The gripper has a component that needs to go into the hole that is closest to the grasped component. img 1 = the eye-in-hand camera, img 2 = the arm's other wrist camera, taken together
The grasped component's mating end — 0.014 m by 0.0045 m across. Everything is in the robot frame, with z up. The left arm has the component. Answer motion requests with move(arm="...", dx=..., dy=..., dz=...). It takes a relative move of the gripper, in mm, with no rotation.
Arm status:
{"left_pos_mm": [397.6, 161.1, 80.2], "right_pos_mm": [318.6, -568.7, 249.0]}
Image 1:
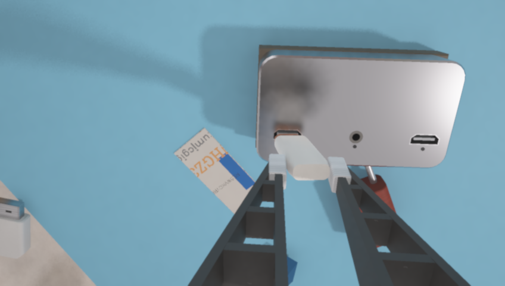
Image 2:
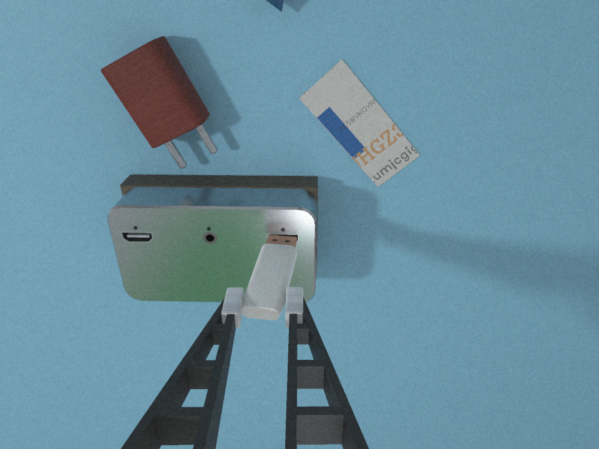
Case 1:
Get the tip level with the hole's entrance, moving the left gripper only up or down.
move(arm="left", dx=0.0, dy=0.0, dz=-1.8)
